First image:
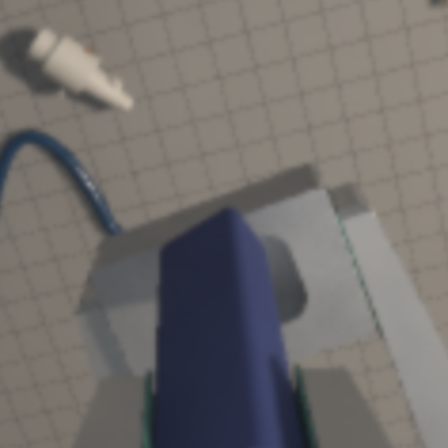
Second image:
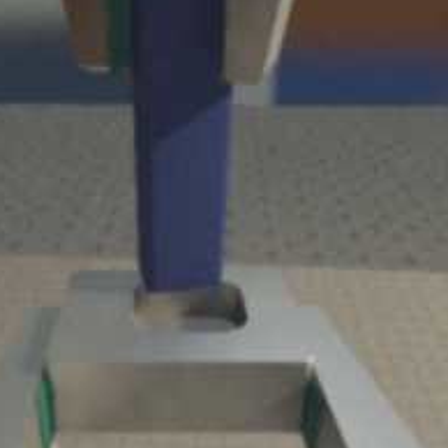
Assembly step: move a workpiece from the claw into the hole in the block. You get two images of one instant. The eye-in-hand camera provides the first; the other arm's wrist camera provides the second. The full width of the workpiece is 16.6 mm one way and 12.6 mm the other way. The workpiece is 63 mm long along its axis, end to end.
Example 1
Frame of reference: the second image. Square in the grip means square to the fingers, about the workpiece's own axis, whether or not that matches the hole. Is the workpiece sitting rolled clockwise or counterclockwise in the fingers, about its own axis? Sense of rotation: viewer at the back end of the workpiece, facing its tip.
Counterclockwise
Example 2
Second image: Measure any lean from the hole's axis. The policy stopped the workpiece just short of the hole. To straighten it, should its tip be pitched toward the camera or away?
Its tip should be pitched toward the camera.
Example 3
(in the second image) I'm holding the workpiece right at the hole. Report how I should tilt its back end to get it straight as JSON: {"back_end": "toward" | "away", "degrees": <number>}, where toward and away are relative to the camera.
{"back_end": "away", "degrees": 5.9}
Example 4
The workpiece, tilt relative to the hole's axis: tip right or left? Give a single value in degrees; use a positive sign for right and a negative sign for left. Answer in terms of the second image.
-0.2
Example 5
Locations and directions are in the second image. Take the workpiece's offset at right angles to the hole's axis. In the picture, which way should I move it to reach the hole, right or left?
right
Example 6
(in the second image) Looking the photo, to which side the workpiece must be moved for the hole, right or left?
Right
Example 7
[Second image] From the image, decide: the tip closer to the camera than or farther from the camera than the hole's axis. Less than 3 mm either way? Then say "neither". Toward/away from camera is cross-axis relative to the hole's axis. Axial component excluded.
Farther
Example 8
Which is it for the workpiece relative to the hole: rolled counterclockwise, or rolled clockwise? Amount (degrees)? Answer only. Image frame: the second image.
Counterclockwise, 12.2°
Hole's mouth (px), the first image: [240, 290]
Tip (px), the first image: [212, 252]
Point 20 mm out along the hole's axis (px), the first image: [244, 341]
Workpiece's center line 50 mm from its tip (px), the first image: [226, 434]
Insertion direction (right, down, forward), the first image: [0.04, -0.31, 0.95]
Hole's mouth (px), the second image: [188, 304]
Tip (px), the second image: [179, 272]
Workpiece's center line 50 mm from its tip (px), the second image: [182, 34]
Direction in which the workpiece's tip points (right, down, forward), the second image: [0.00, 0.89, 0.46]
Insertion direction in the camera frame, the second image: [0.00, 0.93, 0.37]
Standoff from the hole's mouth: 1.8 mm
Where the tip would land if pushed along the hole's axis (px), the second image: [178, 279]
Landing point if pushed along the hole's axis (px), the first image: [212, 248]
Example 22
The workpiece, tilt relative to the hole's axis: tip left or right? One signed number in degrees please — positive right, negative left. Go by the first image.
-1.9
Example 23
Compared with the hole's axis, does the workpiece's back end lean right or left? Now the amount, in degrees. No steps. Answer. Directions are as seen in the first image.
Right, 1.9°
